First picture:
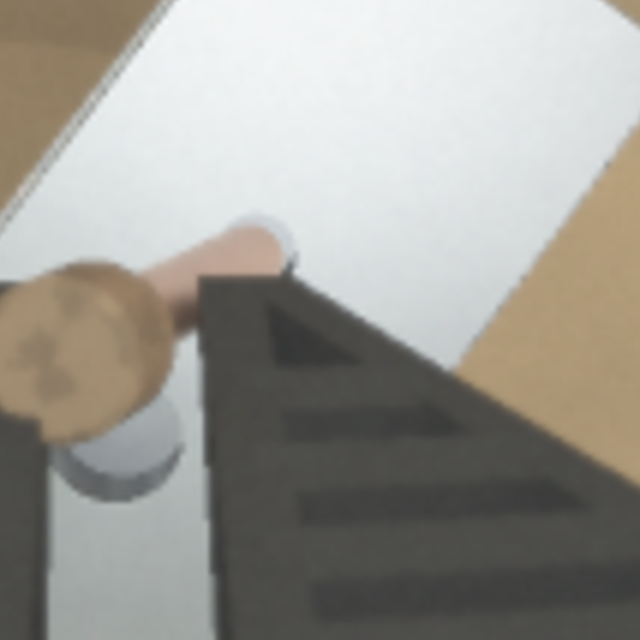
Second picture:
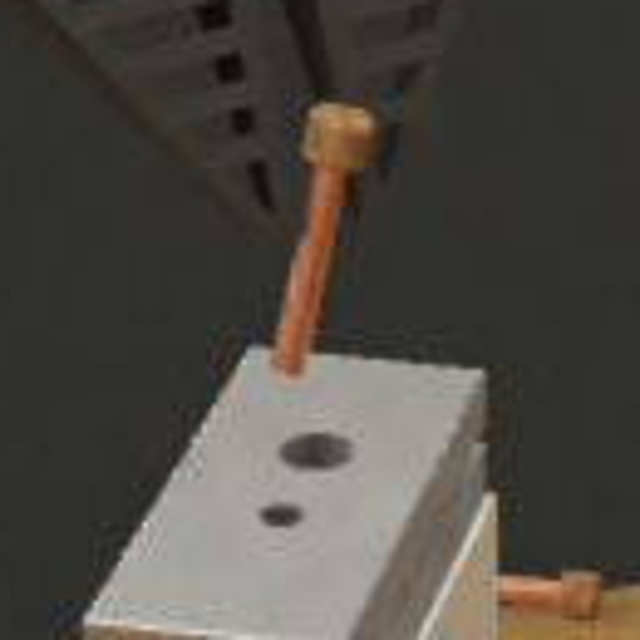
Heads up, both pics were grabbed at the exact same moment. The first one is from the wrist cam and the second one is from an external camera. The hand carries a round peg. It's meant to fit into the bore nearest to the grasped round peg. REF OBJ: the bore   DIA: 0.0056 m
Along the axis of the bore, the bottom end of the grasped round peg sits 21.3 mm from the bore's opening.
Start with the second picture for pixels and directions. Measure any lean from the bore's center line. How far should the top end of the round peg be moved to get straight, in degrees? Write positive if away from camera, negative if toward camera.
-4.9°
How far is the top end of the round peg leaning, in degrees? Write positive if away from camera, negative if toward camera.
+4.9°
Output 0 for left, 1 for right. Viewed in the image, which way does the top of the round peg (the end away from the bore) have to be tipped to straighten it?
0
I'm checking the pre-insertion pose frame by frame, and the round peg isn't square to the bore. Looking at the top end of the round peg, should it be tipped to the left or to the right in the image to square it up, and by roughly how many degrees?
To the left, about 12.8°
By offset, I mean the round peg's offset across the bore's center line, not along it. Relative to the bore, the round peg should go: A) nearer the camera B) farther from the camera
B
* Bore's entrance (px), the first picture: (255, 253)
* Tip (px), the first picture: (248, 258)
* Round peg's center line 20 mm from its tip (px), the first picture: (143, 315)
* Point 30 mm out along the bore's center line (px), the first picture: (247, 333)
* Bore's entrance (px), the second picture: (281, 515)
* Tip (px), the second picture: (287, 368)
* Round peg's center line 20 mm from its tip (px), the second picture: (321, 213)
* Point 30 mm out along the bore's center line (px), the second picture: (275, 292)
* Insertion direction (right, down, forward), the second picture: [-0.04, 0.91, 0.42]
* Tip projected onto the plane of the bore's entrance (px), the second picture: (291, 525)
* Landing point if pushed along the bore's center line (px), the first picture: (254, 213)
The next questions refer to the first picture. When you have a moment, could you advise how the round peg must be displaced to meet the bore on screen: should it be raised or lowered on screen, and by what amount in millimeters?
Lowered, 2.8 mm
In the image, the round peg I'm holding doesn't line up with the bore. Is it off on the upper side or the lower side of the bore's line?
upper
